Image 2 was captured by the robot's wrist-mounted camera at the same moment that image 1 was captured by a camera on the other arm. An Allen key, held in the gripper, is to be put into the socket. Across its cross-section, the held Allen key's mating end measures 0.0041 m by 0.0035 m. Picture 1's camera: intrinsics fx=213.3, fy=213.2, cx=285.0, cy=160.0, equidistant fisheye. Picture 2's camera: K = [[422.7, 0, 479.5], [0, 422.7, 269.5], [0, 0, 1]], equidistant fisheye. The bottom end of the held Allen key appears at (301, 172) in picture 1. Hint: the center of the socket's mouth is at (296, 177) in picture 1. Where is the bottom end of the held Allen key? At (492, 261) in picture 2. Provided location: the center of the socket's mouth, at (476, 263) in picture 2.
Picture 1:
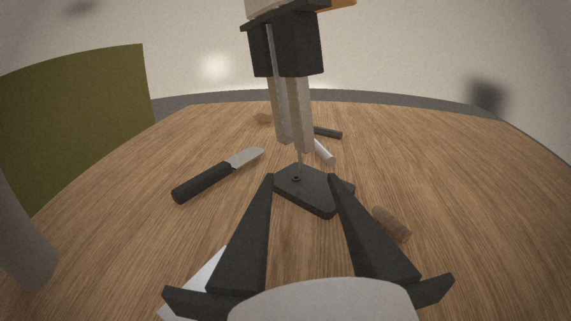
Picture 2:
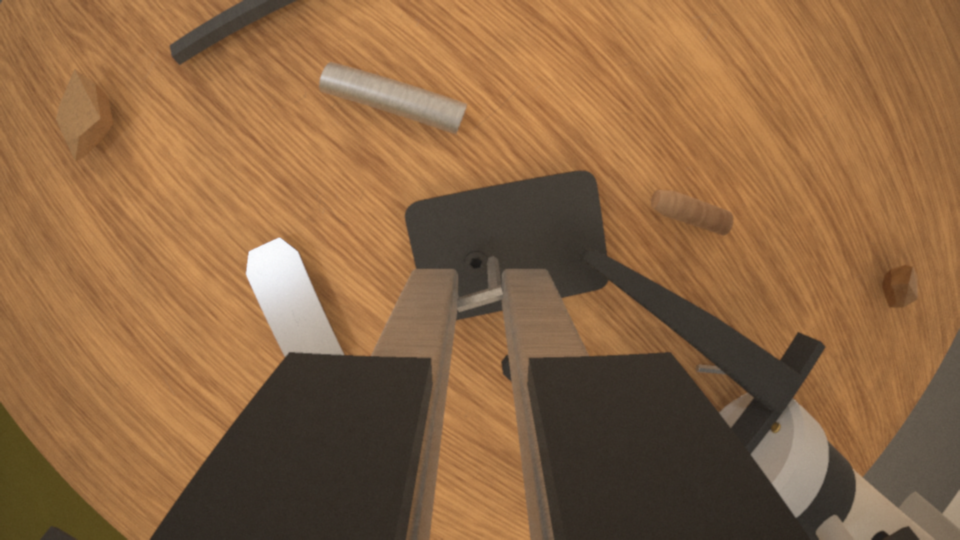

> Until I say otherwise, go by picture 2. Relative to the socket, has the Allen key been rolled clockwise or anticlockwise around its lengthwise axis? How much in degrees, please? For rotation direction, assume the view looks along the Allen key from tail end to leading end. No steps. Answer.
anticlockwise, 6.8°
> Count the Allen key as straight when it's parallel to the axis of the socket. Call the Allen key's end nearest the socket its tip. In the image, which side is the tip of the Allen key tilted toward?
Right
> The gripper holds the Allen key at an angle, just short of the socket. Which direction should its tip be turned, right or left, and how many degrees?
Left, 3.6 degrees
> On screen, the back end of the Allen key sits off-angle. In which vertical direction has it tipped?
Down
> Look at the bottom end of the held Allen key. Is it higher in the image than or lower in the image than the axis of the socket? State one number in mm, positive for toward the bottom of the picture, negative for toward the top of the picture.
-2.4
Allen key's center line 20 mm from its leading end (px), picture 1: (299, 153)
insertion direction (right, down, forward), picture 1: [0.03, 0.88, 0.48]
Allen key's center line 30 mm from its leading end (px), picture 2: (495, 290)
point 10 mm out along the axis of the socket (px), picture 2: (477, 269)
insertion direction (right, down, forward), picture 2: [-0.06, -0.22, 0.97]
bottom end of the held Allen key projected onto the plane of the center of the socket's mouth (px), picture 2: (490, 257)
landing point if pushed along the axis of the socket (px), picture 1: (301, 179)
